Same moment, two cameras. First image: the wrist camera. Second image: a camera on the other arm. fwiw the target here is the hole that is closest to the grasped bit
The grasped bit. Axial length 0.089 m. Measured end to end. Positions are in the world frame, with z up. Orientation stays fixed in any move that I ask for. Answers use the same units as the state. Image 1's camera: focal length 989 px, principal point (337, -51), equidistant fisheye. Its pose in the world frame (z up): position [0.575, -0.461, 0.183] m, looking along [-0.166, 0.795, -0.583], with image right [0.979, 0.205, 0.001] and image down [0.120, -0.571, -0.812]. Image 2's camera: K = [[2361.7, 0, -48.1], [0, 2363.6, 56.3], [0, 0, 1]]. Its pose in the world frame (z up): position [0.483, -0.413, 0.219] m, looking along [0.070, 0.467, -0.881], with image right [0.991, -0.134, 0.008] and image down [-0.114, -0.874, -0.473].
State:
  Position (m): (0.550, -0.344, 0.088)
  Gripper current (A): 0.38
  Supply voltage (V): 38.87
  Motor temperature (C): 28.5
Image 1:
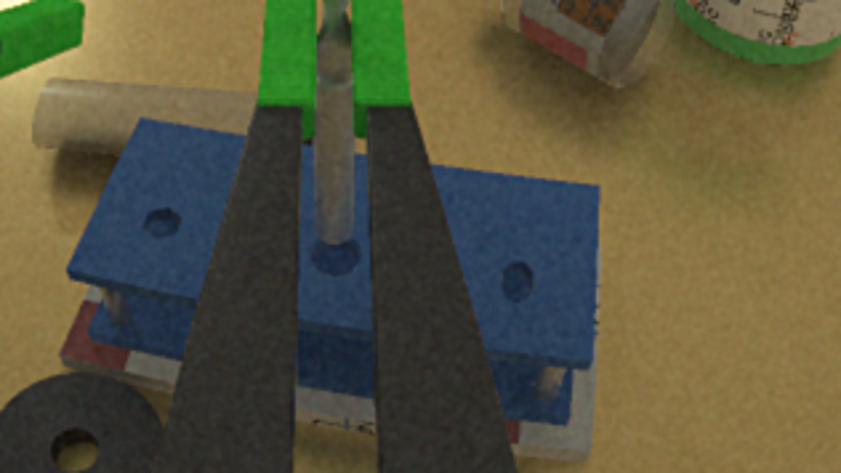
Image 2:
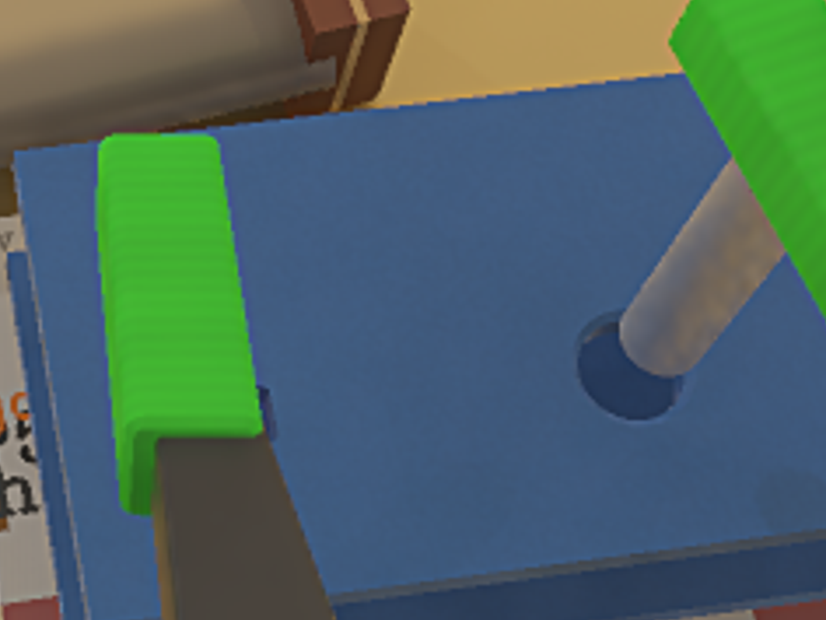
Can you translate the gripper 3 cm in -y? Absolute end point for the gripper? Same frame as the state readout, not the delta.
(0.550, -0.374, 0.088)

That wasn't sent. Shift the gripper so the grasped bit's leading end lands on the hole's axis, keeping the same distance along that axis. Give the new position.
(0.550, -0.343, 0.088)

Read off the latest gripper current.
0.38 A
